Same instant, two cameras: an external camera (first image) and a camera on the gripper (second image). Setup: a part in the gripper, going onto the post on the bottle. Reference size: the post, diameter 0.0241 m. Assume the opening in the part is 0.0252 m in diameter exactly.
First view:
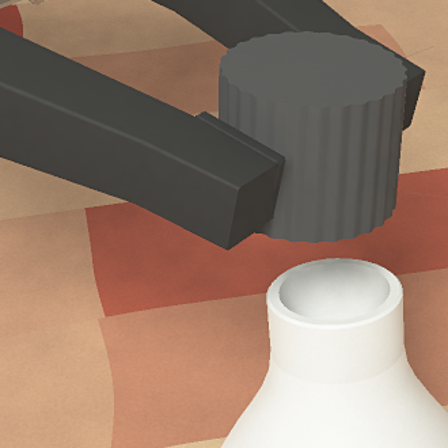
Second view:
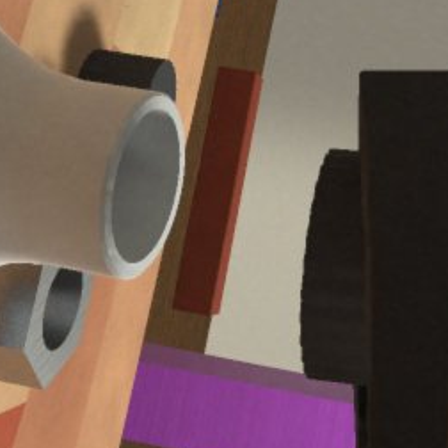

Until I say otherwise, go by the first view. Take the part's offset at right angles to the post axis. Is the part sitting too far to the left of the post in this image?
Yes
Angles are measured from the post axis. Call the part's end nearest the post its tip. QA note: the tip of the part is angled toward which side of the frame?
Left
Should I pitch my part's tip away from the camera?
No.
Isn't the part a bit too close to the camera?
Yes
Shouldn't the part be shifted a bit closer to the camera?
No
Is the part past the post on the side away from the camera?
No
